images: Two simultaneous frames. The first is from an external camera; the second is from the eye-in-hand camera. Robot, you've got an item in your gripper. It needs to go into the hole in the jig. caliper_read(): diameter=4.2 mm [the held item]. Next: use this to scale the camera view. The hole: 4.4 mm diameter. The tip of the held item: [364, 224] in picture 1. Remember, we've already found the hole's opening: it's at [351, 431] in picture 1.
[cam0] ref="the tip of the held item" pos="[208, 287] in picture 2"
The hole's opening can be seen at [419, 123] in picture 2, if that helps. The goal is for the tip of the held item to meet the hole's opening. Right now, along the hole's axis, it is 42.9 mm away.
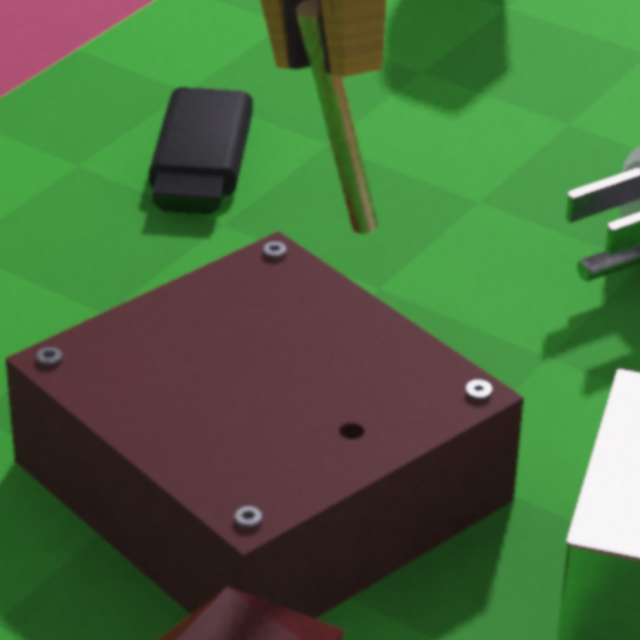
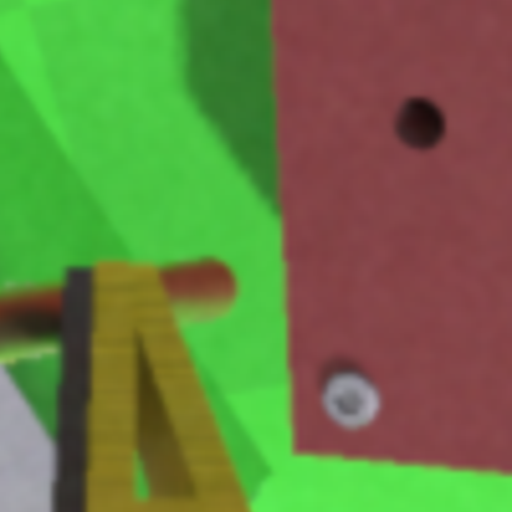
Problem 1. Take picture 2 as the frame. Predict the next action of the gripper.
Tilt the item's tail end 16° toward the bottom of the picture, pivoting on its tip. Move the item 2.3 mm right and 0.8 mm toward the bottom of the picture. Then push it straight in.
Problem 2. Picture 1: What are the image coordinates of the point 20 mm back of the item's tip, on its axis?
[340, 127]
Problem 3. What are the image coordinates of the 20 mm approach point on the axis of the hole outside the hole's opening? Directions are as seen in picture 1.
[355, 334]
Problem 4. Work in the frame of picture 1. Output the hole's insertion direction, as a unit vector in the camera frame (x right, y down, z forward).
[-0.02, 0.79, 0.62]
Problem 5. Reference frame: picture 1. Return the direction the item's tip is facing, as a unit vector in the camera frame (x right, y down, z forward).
[0.18, 0.66, 0.73]
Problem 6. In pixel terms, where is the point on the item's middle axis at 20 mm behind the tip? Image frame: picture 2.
[100, 306]
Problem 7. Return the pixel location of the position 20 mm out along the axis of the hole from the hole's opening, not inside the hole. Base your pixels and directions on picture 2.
[343, 199]
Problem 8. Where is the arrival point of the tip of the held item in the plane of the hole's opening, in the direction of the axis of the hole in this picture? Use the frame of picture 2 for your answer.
[390, 110]
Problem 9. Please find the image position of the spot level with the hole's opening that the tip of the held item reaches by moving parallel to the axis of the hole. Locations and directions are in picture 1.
[356, 440]
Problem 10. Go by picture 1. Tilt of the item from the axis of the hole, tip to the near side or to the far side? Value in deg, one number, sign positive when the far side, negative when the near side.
10
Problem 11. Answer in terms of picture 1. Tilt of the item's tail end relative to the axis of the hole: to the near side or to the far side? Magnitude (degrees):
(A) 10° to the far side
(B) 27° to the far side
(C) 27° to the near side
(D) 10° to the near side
D
